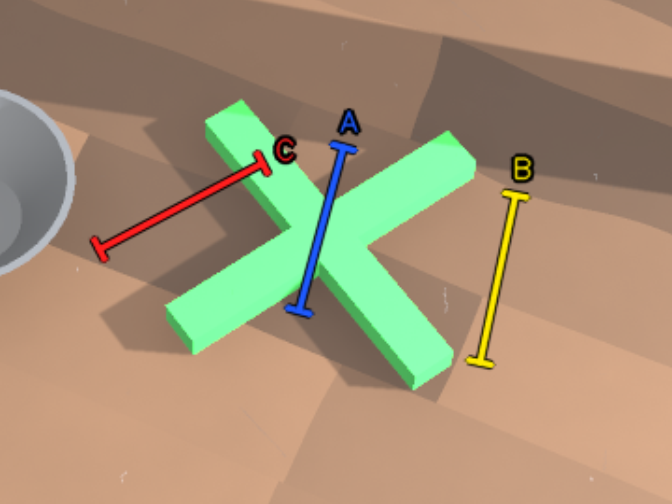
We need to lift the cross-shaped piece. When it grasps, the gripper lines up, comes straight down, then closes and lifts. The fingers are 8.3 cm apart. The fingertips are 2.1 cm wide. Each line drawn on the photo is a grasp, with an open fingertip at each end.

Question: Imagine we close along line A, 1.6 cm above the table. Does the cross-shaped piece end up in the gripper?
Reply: No.
